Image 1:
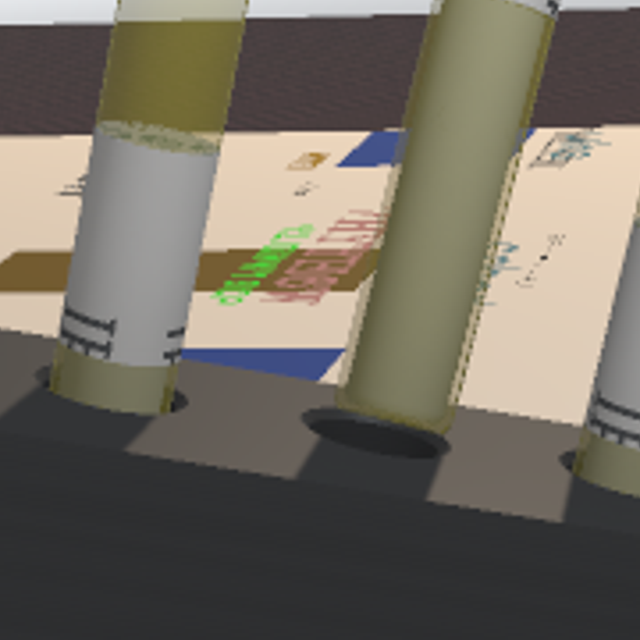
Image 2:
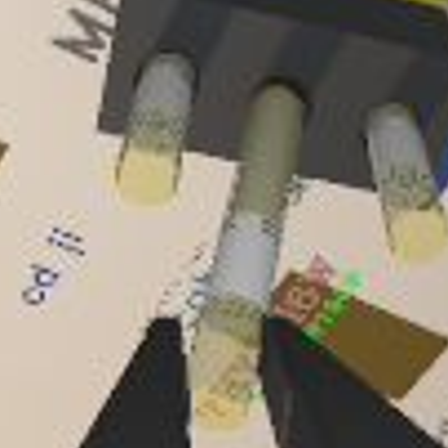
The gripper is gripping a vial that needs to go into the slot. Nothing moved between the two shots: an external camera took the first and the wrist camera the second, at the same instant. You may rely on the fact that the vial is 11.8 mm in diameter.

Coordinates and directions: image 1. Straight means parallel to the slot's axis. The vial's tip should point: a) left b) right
b
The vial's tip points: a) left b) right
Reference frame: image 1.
a
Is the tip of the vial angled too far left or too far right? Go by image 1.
Too far left
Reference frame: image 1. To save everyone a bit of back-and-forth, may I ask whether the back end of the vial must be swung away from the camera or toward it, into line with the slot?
Toward
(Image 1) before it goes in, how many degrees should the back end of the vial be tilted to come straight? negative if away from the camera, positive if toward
+16°
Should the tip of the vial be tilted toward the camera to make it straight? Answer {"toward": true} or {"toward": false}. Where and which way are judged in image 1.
{"toward": false}
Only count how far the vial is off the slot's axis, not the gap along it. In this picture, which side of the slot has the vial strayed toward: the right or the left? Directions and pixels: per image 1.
It has strayed toward the right.
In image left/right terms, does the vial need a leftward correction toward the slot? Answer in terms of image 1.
Yes
